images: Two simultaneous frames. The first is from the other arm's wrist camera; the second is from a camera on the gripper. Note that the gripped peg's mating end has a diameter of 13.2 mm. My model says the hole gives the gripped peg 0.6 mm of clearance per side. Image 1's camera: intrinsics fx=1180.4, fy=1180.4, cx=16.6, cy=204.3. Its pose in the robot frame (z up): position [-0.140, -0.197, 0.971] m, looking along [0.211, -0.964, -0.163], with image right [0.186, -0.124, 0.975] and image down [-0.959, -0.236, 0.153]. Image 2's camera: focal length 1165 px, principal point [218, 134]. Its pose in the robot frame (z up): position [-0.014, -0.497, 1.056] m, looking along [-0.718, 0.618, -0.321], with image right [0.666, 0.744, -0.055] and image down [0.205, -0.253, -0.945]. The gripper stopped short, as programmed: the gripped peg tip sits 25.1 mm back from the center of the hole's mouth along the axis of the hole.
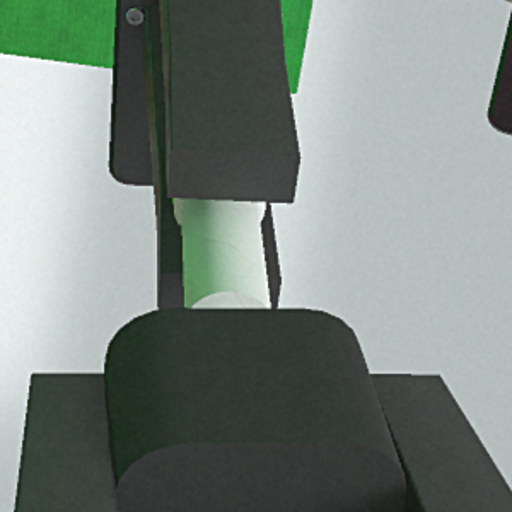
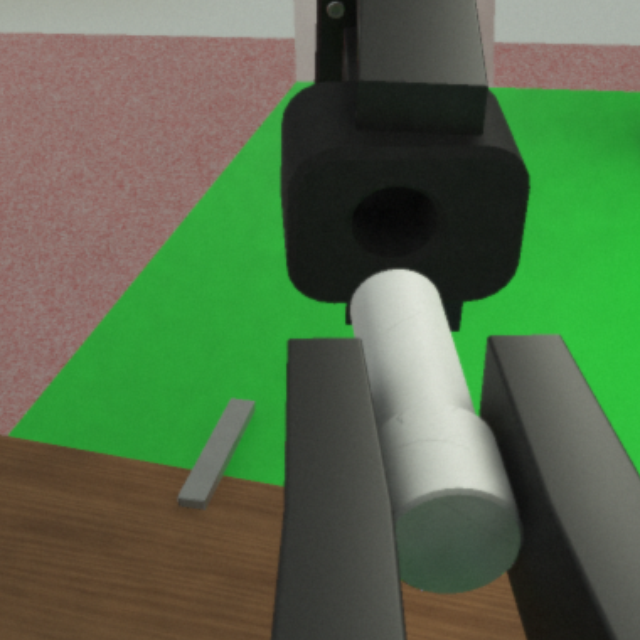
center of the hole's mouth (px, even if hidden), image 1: [229, 427]
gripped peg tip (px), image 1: [228, 325]
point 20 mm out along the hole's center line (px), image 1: [211, 329]
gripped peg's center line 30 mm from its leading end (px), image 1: [219, 211]
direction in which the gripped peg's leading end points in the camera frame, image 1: [-0.09, 0.57, -0.82]
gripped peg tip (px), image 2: [395, 307]
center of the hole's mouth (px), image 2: [395, 227]
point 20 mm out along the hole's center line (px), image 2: [412, 304]
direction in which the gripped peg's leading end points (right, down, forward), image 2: [0.00, -0.44, 0.90]
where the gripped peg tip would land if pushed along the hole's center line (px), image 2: [375, 210]
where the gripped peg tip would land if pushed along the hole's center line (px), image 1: [253, 446]
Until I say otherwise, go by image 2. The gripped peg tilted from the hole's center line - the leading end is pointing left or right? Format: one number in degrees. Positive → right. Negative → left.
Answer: -1
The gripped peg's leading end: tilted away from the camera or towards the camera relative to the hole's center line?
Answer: away
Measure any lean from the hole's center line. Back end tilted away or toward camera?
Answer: toward
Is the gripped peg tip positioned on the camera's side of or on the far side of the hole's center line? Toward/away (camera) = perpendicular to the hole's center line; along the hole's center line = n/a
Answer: camera's side
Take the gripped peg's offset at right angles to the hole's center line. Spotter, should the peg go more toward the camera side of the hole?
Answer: No
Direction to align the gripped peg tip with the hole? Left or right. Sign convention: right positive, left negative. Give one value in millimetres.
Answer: 2.6
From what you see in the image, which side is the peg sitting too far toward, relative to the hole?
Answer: The left
